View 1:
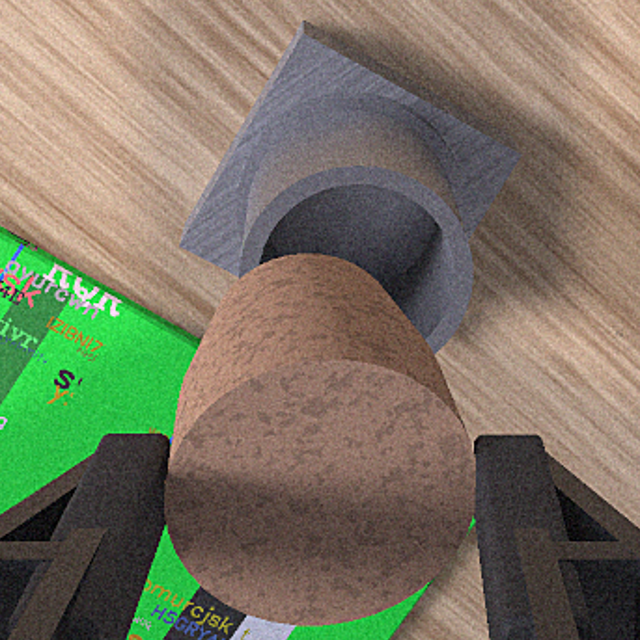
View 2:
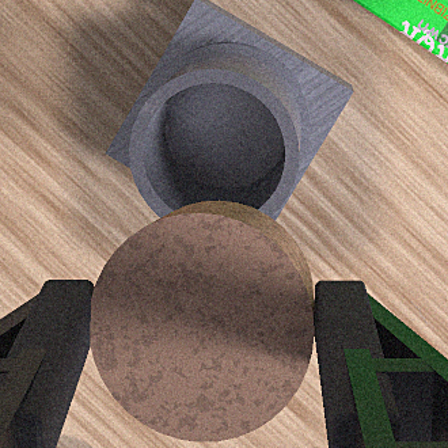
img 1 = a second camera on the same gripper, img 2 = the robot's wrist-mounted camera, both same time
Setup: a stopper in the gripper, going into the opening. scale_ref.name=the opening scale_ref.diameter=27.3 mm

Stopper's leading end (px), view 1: x=304, y=338
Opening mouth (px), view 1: x=356, y=277
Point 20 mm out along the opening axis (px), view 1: x=361, y=337
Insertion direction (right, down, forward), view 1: [-0.07, -0.25, 0.97]
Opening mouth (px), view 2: x=213, y=153
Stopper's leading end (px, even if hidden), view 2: x=232, y=272
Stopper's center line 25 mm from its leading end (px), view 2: x=204, y=319
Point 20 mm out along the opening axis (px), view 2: x=202, y=178
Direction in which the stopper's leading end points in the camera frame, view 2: [0.10, 0.00, 0.99]
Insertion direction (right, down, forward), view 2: [0.04, -0.09, 1.00]
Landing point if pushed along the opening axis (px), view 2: x=249, y=203
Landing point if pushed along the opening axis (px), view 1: x=306, y=214
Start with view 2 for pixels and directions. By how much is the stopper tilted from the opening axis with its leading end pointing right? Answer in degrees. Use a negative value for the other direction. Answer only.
+4
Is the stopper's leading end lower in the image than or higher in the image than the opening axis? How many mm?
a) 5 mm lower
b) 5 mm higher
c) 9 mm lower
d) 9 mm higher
c
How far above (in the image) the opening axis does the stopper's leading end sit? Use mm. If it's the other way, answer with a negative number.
-9
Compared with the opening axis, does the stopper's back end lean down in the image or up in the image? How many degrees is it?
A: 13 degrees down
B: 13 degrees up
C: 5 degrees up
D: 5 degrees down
C
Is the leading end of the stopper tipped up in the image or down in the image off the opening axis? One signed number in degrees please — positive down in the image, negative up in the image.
+5
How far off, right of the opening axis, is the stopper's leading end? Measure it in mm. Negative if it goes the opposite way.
+7
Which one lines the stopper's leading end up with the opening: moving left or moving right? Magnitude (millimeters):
Left, 7 mm
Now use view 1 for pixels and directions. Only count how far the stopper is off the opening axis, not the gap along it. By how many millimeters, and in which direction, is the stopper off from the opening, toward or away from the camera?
10 mm toward the camera
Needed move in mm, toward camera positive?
-10 mm
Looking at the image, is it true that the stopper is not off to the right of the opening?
Yes
